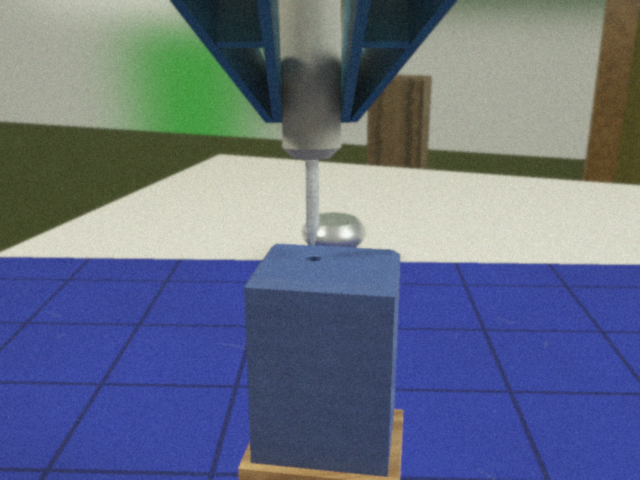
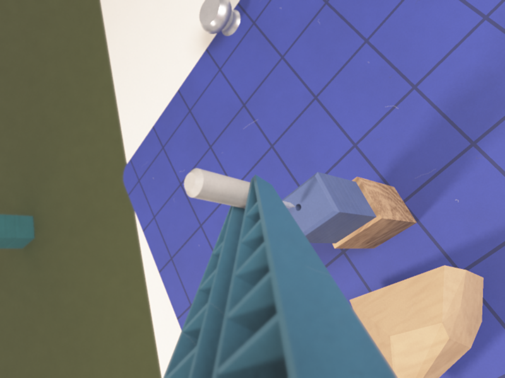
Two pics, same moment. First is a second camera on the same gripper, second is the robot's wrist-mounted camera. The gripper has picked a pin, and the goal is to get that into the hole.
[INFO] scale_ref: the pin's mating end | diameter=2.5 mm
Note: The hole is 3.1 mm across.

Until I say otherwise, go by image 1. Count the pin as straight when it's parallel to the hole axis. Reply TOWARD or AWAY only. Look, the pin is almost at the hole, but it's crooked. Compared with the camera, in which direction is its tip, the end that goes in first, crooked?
TOWARD
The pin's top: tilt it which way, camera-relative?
Toward the camera.
